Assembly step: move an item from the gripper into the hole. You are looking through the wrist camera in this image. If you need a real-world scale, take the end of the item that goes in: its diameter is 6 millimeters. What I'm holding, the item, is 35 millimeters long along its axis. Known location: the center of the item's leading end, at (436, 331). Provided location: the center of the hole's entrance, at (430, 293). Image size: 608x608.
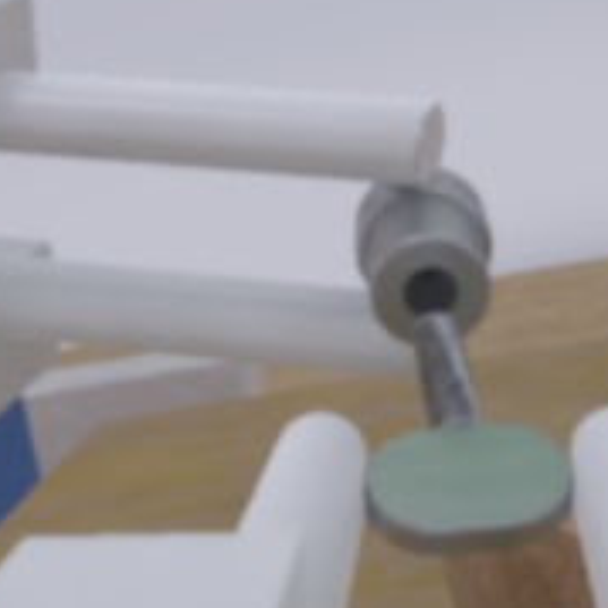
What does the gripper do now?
Tilt the item's back end 2° left and 15° towards the camera, pivoting on its leading end. Then push it straight in.
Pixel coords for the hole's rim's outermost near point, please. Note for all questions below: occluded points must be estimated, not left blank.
(426, 267)
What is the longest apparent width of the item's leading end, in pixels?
48 px
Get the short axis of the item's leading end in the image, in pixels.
37 px
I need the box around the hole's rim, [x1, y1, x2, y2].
[402, 266, 458, 318]
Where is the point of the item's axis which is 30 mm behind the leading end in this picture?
(474, 509)
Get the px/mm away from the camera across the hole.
7.3
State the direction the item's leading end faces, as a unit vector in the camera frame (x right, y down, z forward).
[-0.19, -0.52, 0.83]
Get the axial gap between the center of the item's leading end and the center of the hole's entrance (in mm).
12.1 mm
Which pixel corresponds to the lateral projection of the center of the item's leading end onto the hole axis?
(436, 332)
